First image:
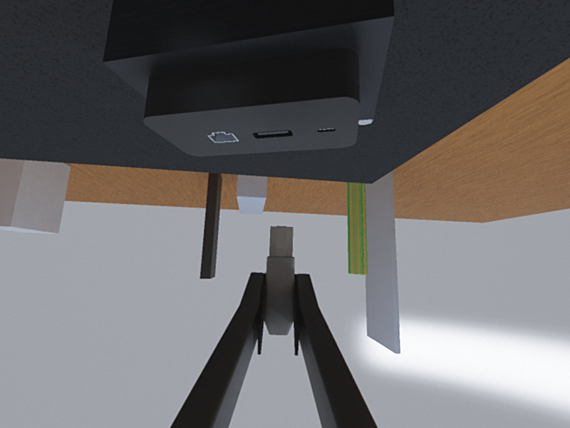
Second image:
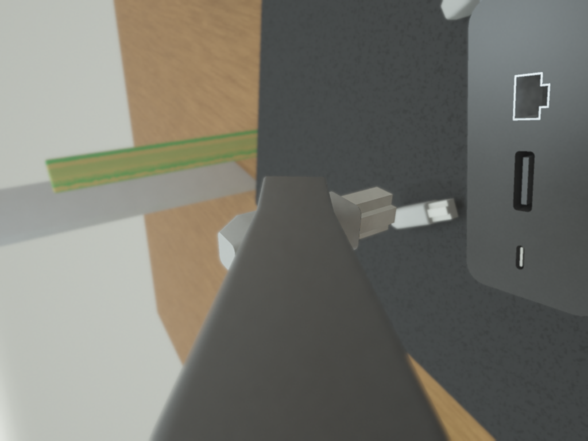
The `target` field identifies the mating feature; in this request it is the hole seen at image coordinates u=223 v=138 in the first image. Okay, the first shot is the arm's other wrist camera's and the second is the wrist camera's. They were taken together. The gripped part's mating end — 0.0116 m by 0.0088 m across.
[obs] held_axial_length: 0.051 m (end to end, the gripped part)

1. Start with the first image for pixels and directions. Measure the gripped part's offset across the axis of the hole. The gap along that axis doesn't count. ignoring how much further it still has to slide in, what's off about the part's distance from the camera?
it's too far

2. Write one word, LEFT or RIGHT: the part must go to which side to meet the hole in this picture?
LEFT
